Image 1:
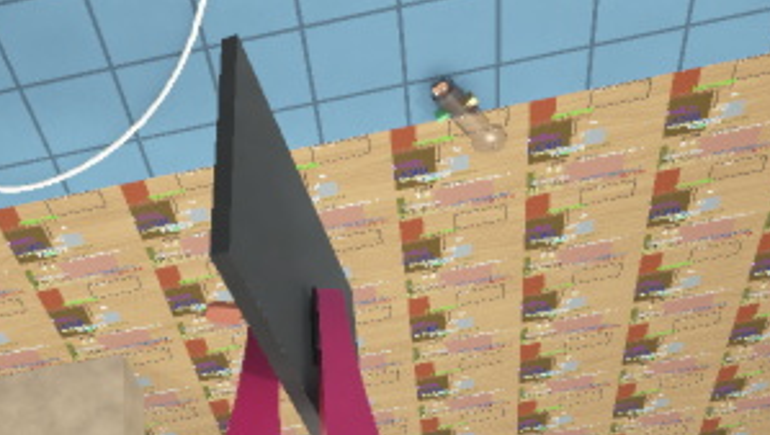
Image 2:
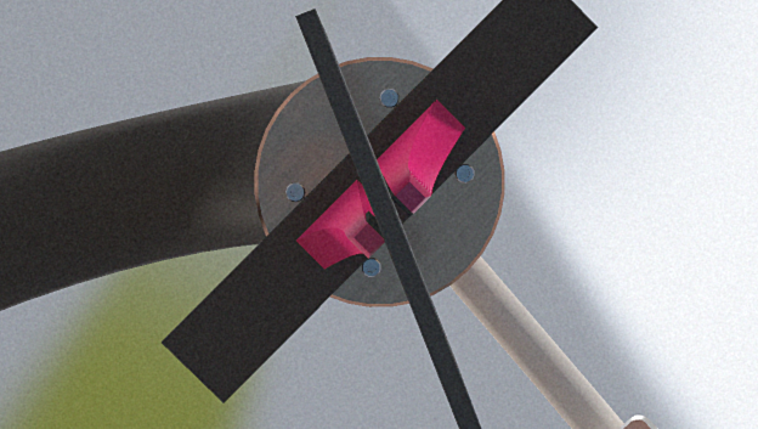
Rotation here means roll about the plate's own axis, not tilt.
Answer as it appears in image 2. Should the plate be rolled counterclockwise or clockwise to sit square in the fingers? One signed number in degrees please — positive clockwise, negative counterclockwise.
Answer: -23
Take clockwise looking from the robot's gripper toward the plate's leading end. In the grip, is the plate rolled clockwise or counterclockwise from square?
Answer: Counterclockwise
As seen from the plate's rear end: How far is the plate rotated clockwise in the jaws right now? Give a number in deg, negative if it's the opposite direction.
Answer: -23
